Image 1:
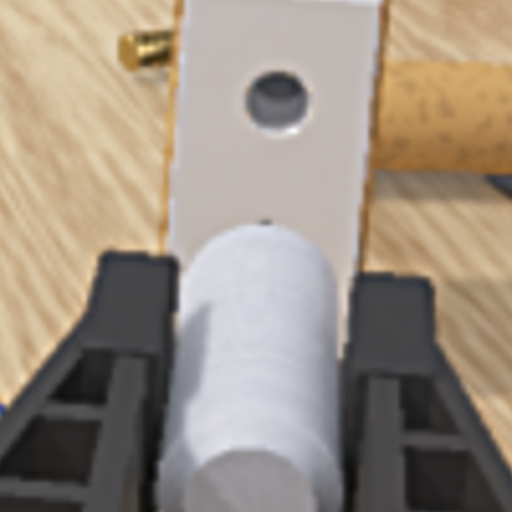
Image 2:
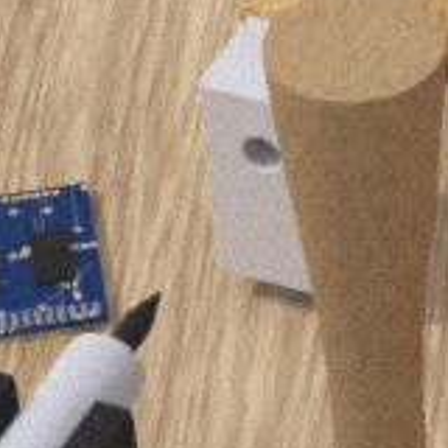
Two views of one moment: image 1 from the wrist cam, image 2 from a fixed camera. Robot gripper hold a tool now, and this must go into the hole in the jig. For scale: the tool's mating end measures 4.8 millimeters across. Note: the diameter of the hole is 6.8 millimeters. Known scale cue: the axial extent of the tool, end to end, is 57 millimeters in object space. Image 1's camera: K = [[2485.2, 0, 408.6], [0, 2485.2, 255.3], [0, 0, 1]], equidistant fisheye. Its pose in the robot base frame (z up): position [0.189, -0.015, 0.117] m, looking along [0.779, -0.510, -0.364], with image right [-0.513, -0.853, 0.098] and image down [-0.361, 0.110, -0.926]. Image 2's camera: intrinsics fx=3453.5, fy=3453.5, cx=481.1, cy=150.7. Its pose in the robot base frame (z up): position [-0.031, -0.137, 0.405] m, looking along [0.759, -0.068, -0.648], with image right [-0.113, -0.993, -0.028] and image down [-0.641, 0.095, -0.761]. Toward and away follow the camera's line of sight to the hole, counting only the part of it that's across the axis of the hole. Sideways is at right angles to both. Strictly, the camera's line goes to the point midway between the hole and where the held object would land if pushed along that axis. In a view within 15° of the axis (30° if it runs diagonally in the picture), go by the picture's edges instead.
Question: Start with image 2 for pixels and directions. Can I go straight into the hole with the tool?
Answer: Yes. It's lined up and straight, so slide it straight in.
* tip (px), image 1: (265, 223)
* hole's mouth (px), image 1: (277, 103)
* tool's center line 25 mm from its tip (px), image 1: (259, 329)
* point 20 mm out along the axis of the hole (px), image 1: (273, 166)
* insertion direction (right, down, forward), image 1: [-0.03, -0.37, 0.93]
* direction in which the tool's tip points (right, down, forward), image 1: [-0.03, -0.36, 0.93]
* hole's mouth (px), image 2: (261, 154)
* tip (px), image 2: (159, 292)
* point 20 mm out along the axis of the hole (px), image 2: (207, 229)
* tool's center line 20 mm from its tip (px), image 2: (101, 374)
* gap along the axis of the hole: 36 mm
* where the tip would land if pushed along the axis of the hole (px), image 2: (259, 153)
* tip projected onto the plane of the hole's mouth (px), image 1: (275, 101)
